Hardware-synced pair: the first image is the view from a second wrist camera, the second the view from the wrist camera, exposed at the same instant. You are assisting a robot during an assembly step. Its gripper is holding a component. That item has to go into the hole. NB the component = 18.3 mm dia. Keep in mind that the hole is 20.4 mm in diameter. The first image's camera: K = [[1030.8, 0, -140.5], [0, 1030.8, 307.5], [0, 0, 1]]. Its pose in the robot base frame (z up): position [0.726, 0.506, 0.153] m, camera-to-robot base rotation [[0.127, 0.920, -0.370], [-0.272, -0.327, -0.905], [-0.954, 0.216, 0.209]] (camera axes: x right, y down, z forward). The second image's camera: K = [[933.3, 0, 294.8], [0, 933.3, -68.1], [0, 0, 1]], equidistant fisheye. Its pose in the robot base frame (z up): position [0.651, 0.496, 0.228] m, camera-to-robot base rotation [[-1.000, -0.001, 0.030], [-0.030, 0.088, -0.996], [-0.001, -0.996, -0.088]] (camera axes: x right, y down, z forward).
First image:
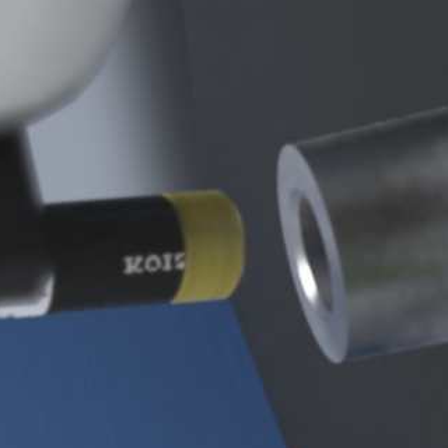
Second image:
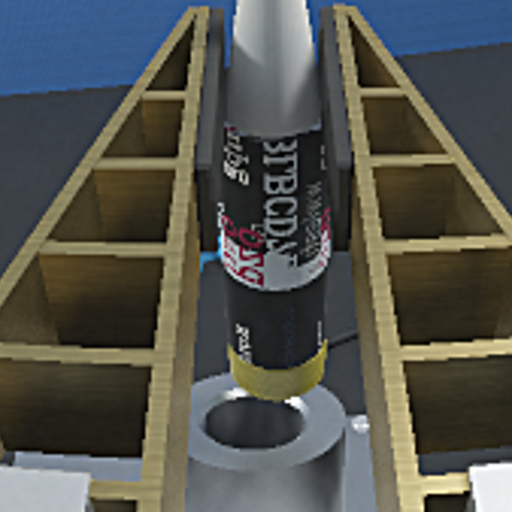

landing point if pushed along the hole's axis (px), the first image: [302, 226]
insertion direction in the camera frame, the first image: [0.95, -0.22, -0.21]
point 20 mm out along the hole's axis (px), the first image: [185, 280]

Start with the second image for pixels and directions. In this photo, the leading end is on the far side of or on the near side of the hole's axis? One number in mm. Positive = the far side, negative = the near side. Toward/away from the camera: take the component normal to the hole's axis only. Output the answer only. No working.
-1

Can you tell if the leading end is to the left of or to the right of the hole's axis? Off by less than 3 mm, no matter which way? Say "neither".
right

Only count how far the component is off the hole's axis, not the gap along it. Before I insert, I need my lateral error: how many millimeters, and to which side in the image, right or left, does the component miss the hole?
5 mm, right
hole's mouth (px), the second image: [254, 417]
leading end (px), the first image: [222, 244]
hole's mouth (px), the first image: [310, 253]
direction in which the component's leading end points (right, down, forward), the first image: [0.99, -0.08, 0.10]

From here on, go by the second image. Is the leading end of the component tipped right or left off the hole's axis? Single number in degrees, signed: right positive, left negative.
1

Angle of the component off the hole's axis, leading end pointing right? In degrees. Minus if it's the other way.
1
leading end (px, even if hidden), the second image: [277, 367]
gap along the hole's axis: 13 mm
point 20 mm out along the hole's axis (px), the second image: [252, 334]

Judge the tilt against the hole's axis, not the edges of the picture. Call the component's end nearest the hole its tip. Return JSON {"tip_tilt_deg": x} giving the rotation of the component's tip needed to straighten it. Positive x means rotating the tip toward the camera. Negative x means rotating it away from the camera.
{"tip_tilt_deg": 19}
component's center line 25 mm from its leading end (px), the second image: [275, 280]
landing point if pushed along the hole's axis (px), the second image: [277, 420]
